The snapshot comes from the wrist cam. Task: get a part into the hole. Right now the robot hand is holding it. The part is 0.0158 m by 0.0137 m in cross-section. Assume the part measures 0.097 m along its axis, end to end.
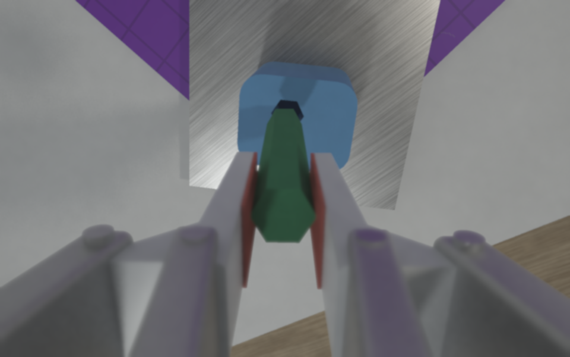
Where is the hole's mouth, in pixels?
(287, 114)

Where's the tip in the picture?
(284, 123)

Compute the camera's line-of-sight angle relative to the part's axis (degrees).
13

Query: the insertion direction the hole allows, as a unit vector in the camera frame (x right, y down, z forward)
[0.10, -0.38, 0.92]

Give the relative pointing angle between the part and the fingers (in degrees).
0

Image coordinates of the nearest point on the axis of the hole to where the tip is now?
(284, 123)

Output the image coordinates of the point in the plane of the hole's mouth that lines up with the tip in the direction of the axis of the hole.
(287, 114)

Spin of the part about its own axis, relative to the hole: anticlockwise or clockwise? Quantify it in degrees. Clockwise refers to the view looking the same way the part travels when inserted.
4° anticlockwise

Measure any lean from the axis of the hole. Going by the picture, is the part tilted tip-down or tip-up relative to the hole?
tip-down

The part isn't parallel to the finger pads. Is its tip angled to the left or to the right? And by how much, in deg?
0°

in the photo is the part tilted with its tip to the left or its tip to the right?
left

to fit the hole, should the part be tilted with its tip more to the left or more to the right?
right
